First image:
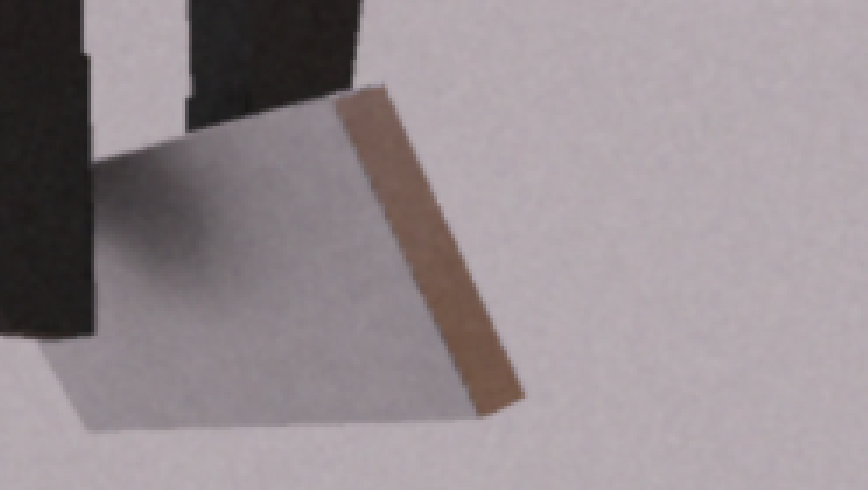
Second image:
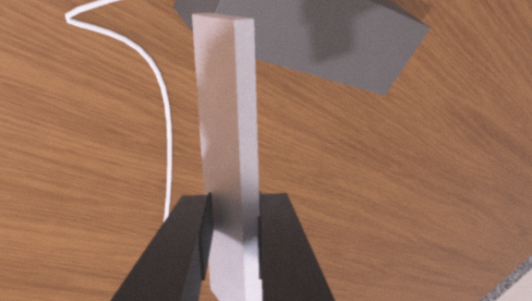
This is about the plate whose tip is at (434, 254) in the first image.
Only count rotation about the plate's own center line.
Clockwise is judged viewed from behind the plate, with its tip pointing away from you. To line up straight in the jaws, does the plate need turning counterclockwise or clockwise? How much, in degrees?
Counterclockwise, 27°
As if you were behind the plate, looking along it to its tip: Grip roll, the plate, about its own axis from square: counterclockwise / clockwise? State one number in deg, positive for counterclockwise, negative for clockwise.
-27
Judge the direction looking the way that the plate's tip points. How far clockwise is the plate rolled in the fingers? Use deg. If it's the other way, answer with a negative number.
+27
